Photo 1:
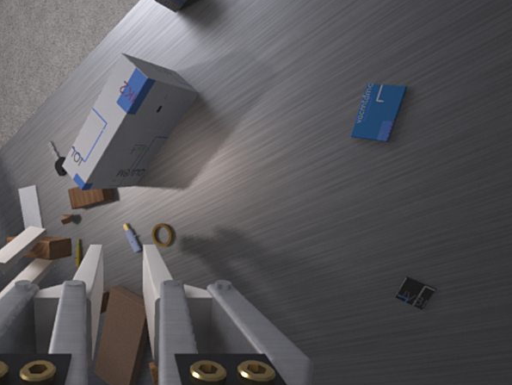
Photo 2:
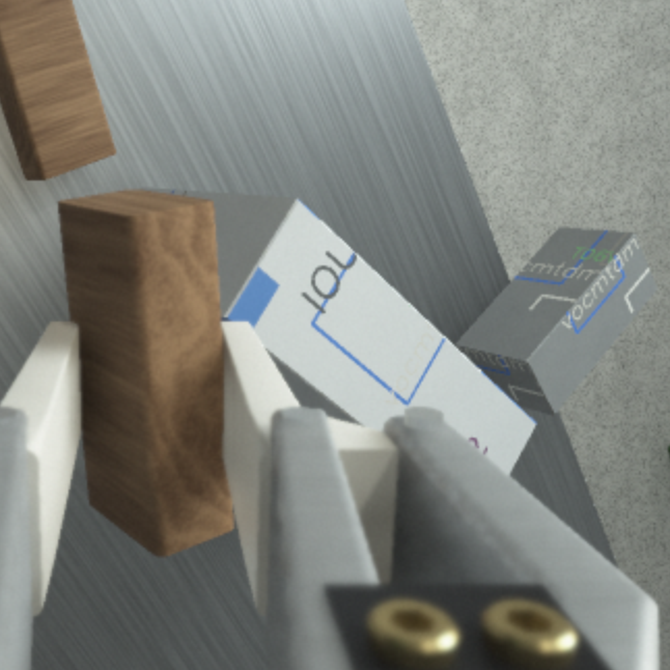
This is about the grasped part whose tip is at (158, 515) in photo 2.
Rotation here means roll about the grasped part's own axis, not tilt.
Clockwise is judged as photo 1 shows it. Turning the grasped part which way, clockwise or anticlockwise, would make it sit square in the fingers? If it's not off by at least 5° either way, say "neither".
Anticlockwise
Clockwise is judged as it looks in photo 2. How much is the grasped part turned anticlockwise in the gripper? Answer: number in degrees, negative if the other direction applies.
31
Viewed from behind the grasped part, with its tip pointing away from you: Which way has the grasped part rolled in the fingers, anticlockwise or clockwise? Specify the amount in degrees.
31° anticlockwise
